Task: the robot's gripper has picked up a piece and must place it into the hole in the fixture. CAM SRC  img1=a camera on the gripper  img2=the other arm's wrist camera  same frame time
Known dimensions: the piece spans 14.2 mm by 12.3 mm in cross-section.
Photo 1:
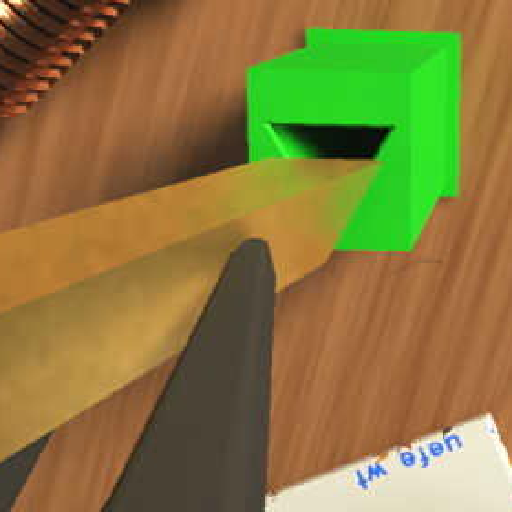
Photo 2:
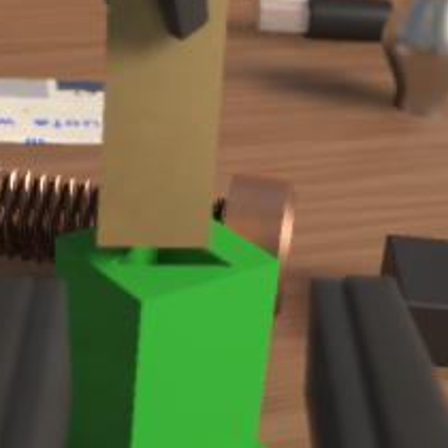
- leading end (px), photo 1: [325, 193]
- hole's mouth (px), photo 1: [329, 161]
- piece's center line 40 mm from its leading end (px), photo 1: [96, 291]
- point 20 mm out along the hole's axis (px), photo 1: [274, 209]
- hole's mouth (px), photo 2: [167, 248]
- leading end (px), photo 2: [149, 237]
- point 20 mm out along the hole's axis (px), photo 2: [179, 104]
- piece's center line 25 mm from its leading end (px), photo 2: [160, 40]
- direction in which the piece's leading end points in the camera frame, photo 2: [-0.07, 0.95, 0.31]
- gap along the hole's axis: 2.5 mm
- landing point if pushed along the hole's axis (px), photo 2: [147, 254]
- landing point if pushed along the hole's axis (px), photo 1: [331, 187]
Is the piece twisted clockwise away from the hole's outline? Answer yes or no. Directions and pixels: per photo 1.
No
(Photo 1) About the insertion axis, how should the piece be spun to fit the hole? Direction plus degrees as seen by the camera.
CW 2°
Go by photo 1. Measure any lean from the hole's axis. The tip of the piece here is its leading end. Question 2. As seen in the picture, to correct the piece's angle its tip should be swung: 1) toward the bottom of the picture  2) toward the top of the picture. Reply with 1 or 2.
2
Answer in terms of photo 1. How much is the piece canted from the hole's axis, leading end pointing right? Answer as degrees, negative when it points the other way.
8
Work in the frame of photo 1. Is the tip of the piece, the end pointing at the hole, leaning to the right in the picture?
Yes
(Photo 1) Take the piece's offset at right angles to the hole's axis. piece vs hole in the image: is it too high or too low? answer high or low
low
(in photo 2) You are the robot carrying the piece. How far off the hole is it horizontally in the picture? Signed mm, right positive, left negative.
-2.5 mm
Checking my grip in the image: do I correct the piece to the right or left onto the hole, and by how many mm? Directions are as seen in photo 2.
Right, 2.5 mm
